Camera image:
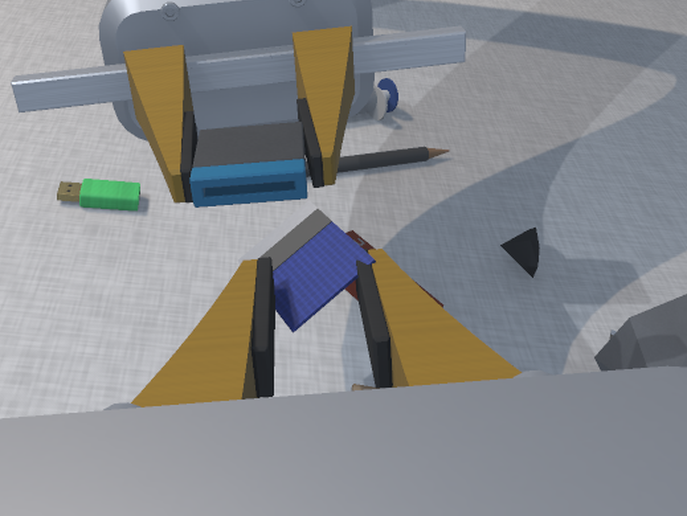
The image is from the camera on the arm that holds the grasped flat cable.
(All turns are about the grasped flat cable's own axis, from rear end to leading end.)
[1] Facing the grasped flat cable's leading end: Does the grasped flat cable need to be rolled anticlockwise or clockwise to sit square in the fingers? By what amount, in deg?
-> 29 deg anticlockwise
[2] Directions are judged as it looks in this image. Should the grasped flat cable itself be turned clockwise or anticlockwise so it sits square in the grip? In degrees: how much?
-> 29 deg clockwise
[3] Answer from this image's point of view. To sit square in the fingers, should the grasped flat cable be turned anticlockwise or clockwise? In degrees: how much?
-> 29 deg clockwise
